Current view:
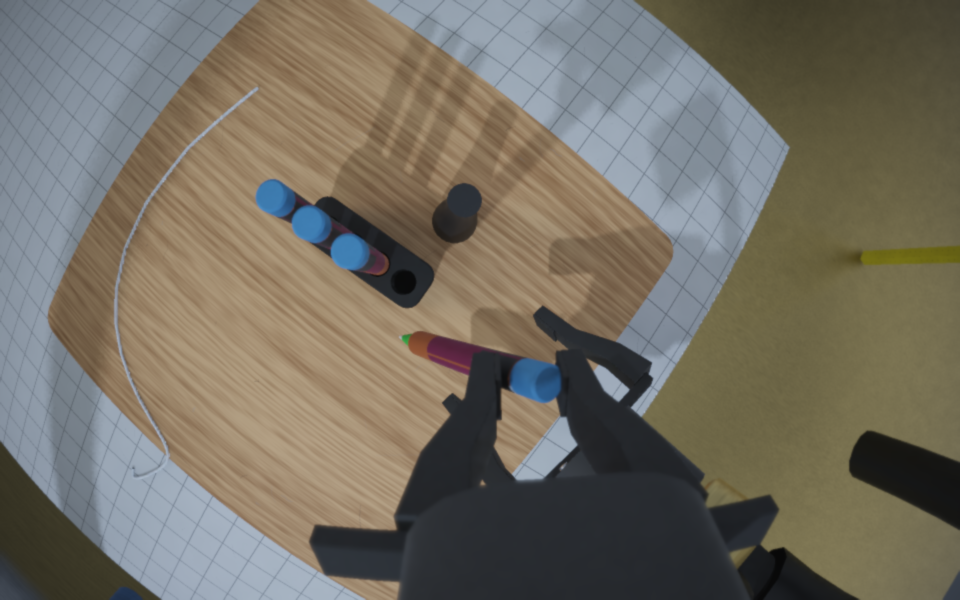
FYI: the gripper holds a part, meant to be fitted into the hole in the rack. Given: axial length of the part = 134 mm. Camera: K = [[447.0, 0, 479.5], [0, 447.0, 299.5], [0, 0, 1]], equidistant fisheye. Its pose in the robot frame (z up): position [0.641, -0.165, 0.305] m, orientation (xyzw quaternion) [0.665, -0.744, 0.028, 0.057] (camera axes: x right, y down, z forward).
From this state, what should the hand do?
Swing the part's rear end 23° left, pivoting on its leading end. Shift the part 0.2 cm right and 3.1 cm up in the image. Then slide it straight in.
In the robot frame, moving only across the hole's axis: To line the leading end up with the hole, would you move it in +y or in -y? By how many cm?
0.5 cm -y
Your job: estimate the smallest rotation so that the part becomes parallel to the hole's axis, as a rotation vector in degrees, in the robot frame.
[-23, 3, 0]
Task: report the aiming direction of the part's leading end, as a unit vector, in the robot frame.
[0.05, 0.39, -0.92]
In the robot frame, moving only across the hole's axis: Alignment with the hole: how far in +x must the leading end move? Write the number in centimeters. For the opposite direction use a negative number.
+3.1
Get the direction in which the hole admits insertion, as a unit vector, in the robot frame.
[0.00, 0.00, -1.00]
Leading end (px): [400, 336]
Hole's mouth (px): [403, 282]
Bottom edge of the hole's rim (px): [403, 295]
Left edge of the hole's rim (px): [390, 282]
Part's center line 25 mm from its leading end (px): [416, 342]
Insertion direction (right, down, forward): [-0.12, -0.04, 0.99]
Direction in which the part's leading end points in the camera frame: [-0.50, -0.04, 0.86]
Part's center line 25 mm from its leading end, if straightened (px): [397, 342]
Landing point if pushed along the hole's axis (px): [400, 335]
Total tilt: 23°
